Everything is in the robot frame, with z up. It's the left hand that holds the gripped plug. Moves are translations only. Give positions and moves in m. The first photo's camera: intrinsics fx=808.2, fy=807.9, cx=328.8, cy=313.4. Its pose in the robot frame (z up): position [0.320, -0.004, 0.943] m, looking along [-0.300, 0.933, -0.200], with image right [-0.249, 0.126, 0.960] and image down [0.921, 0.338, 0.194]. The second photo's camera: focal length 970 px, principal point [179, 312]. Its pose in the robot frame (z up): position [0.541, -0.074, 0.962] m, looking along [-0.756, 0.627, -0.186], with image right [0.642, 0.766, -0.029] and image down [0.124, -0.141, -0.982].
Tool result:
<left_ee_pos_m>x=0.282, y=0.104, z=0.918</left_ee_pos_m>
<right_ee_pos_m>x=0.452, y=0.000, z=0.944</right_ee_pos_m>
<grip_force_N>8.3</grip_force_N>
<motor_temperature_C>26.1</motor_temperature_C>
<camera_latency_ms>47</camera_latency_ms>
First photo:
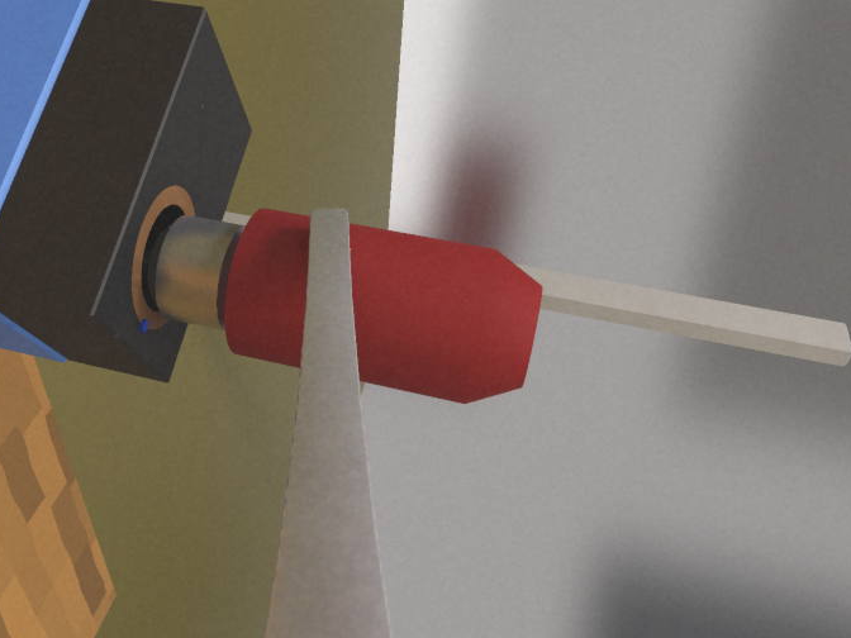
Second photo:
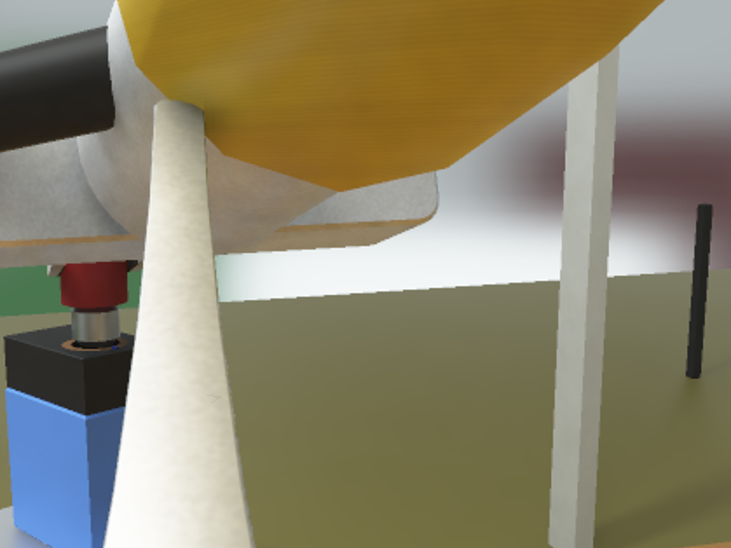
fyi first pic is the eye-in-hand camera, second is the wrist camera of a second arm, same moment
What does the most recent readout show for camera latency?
47 ms
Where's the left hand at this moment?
x=0.282, y=0.104, z=0.918
